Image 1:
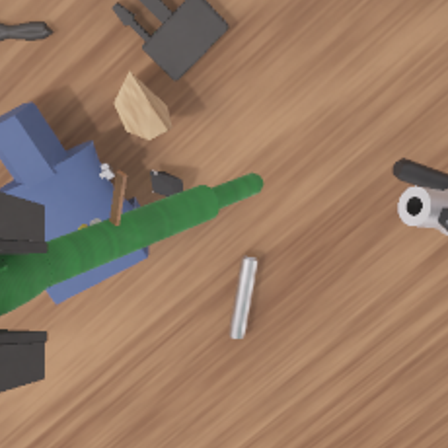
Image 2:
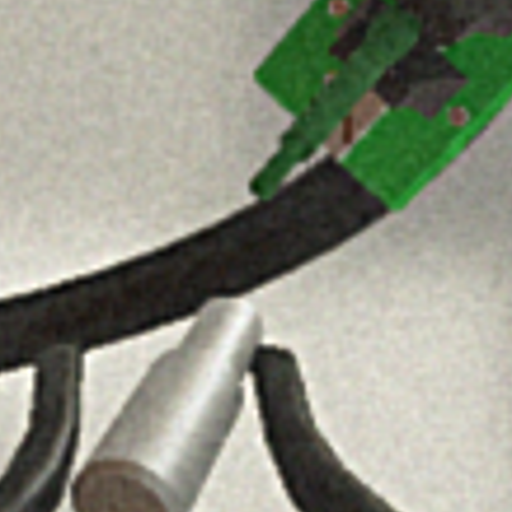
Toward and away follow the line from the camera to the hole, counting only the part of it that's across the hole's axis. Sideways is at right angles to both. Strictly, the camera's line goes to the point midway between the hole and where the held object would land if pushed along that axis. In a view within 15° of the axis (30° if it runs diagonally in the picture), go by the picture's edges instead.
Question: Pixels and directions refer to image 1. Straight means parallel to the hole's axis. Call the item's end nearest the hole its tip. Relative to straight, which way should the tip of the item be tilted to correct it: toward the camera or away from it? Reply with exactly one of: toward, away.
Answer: toward
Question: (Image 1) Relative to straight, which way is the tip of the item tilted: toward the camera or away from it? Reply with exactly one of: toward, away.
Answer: away
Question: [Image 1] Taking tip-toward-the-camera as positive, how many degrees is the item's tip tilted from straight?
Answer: -6 degrees
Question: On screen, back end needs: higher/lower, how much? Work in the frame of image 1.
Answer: Higher, 20°
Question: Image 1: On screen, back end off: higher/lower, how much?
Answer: Lower, 20°
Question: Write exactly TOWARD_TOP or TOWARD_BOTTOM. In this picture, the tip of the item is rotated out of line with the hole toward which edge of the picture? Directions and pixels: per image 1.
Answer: TOWARD_TOP
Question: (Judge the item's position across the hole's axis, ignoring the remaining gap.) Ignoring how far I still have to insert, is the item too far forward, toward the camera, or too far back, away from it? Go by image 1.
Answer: It's too far back.
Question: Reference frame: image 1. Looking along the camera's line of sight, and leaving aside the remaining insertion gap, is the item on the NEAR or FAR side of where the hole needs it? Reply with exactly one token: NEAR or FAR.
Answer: FAR
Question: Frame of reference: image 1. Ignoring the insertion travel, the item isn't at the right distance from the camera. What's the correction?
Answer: Bring it closer to the camera.
